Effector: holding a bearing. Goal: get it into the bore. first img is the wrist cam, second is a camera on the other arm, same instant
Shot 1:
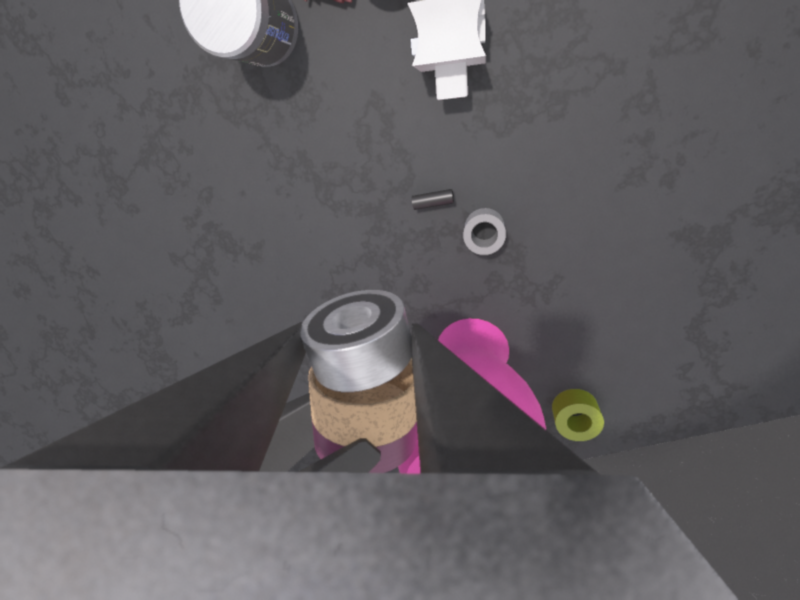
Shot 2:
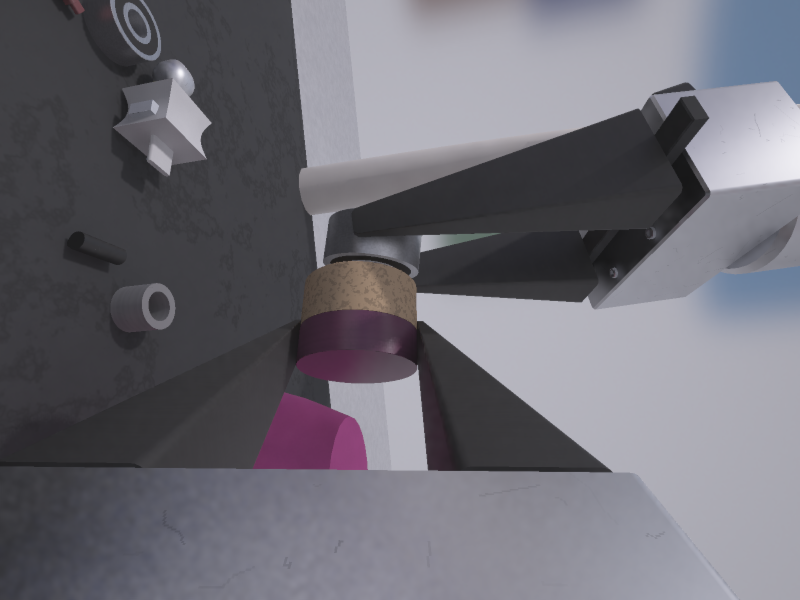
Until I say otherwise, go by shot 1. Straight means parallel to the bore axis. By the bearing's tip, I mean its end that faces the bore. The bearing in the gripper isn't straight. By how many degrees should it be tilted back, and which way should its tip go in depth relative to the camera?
5°, tip toward the camera
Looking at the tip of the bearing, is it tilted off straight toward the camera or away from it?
Away
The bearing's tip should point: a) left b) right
a
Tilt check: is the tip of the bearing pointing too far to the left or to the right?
right
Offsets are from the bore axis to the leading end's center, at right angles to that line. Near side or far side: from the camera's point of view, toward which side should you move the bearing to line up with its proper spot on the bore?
Far side
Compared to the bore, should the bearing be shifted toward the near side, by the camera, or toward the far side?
Toward the far side, 3.9 mm.
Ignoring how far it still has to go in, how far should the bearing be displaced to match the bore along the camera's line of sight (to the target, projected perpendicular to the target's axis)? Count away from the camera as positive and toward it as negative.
+3.9 mm
